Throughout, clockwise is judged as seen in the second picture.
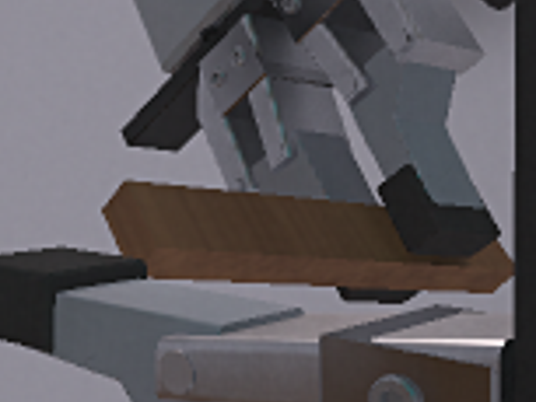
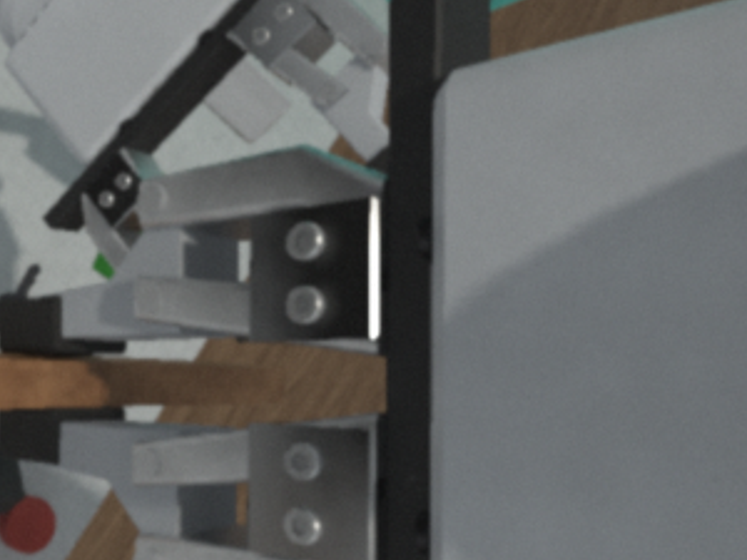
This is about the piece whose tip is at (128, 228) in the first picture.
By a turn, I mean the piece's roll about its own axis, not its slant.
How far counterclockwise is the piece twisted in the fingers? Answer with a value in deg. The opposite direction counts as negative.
-7
